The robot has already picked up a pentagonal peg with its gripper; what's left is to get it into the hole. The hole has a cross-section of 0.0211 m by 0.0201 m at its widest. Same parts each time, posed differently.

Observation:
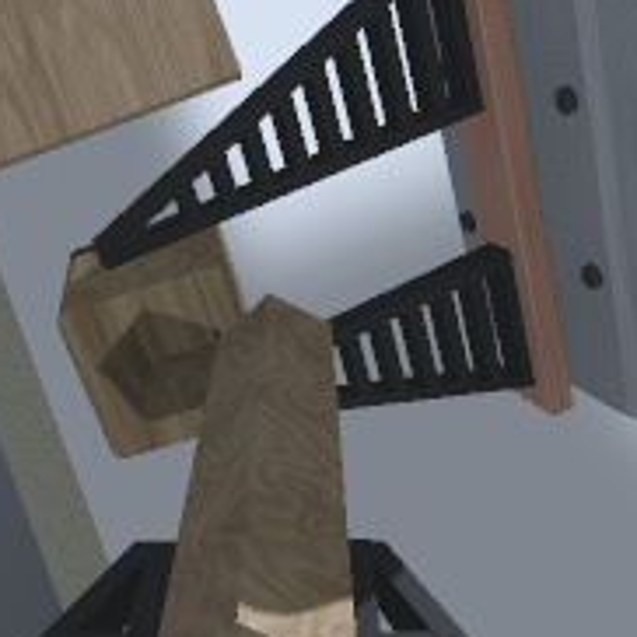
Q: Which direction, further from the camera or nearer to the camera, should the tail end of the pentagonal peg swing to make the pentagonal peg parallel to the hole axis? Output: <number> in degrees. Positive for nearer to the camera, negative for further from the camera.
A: -7
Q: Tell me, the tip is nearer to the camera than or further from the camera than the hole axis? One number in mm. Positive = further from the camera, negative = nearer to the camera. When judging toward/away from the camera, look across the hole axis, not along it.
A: -3
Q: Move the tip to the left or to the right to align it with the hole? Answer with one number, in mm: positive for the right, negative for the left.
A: -18

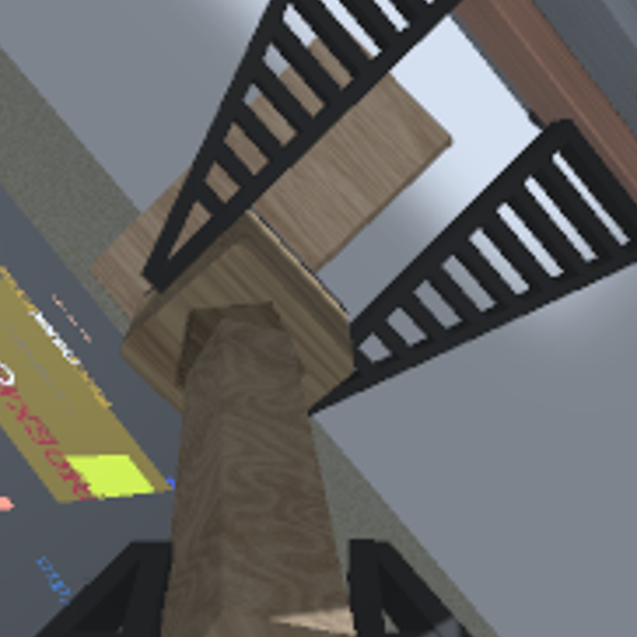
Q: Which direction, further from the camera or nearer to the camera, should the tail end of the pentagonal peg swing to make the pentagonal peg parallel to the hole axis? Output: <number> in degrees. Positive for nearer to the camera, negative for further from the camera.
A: -4
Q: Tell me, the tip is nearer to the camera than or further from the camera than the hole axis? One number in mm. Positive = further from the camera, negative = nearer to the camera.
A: 1
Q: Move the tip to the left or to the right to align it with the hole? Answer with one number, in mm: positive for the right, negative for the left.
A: -2

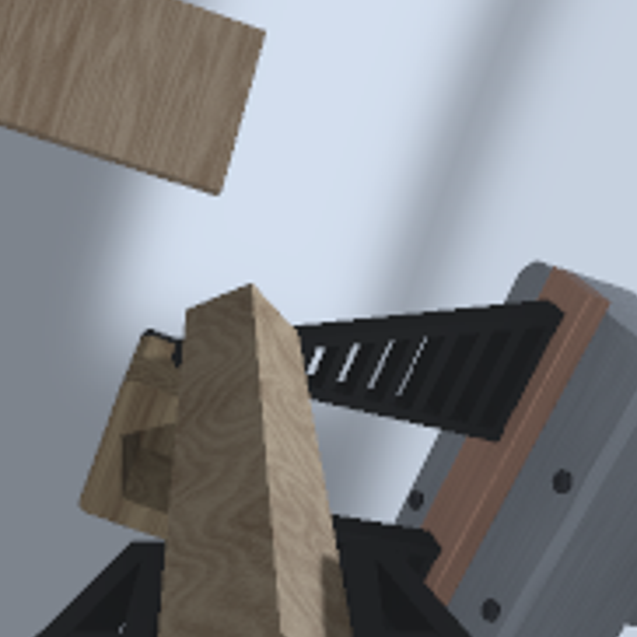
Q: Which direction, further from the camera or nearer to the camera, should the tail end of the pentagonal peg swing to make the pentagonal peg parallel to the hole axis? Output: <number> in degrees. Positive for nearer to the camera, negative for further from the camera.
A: 1
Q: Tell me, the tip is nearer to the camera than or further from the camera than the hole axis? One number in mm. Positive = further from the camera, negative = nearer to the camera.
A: -34
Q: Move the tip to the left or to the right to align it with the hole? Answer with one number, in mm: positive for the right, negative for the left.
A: -7

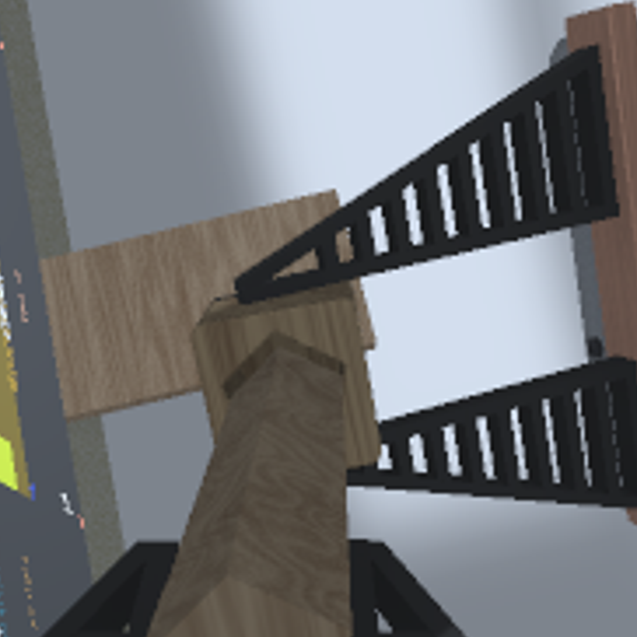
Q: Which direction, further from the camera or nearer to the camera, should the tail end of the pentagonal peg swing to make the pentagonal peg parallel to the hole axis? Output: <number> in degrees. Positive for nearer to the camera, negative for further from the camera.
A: 0
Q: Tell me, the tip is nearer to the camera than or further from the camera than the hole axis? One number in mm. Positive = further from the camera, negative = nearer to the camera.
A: 0
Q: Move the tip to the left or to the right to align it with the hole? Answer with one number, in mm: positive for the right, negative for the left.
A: -1

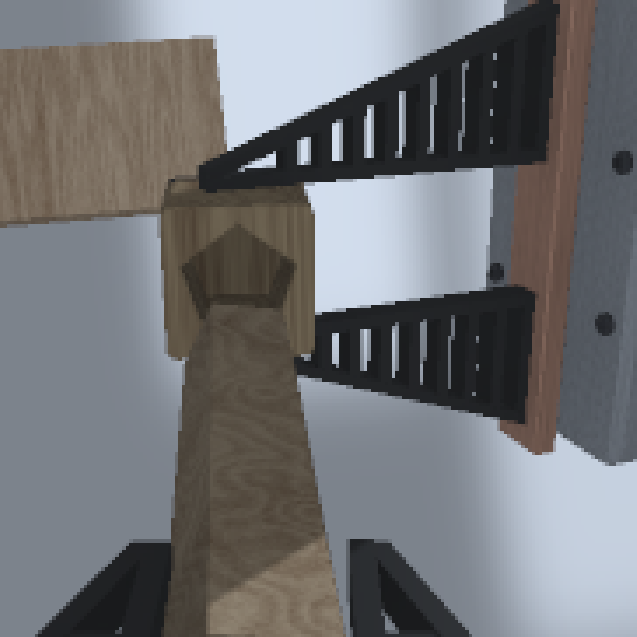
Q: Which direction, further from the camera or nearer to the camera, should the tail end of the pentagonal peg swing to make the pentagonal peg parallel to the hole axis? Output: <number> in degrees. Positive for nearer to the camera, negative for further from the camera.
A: 0
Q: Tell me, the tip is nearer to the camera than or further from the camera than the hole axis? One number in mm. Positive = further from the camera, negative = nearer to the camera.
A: 4

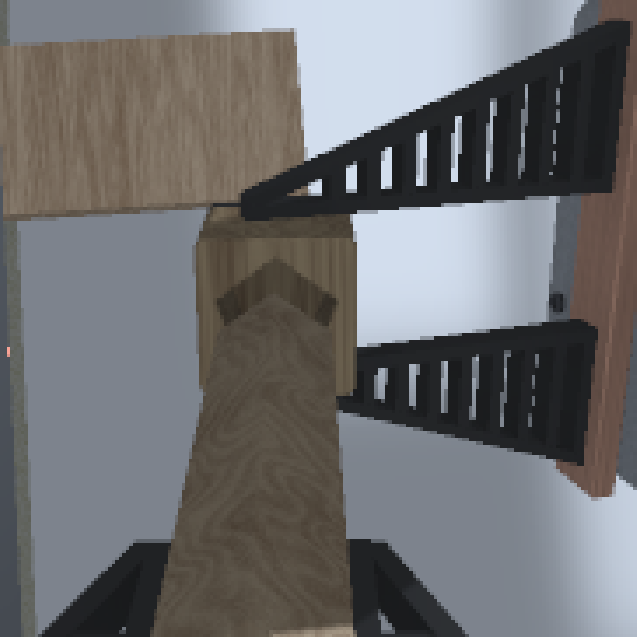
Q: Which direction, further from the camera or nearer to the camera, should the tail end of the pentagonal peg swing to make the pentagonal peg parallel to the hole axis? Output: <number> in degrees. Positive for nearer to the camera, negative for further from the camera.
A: 0
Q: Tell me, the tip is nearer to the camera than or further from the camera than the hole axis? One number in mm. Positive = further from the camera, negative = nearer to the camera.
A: 0
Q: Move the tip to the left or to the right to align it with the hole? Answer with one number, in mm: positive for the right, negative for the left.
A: 0
